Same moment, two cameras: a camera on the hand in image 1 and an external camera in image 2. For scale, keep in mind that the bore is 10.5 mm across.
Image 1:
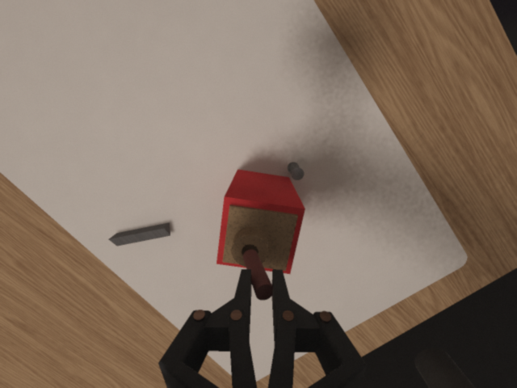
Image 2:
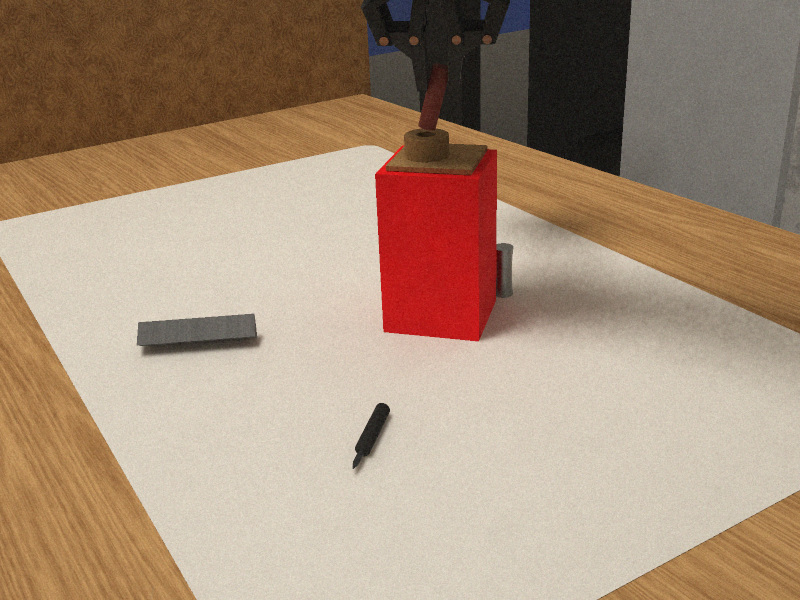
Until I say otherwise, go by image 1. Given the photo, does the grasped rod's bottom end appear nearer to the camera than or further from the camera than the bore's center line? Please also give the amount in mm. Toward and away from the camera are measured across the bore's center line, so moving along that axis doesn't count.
0.7 mm further

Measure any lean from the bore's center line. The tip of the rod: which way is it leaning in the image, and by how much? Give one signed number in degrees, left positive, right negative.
15°

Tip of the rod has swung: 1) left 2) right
1

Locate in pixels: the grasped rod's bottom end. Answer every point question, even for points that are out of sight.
(250, 256)

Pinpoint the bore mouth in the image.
(249, 251)

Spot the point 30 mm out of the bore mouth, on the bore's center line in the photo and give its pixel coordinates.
(247, 282)

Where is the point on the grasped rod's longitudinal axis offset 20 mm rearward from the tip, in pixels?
(258, 275)

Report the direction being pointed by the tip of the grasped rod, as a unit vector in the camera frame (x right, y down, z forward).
[-0.25, -0.29, 0.92]

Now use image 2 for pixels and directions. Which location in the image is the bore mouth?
(426, 134)

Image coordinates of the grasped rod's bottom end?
(426, 127)

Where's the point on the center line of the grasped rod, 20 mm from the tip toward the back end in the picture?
(435, 91)

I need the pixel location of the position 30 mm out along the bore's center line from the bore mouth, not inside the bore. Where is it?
(424, 77)

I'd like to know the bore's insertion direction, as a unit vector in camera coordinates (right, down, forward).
[0.04, 0.90, 0.44]

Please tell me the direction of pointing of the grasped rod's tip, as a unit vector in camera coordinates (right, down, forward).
[-0.22, 0.86, 0.46]

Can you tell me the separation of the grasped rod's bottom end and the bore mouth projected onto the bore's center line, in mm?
3.9

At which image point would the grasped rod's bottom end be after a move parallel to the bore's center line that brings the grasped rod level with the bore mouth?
(427, 134)

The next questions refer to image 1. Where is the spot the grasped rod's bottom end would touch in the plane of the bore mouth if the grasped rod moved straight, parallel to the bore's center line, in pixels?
(250, 252)
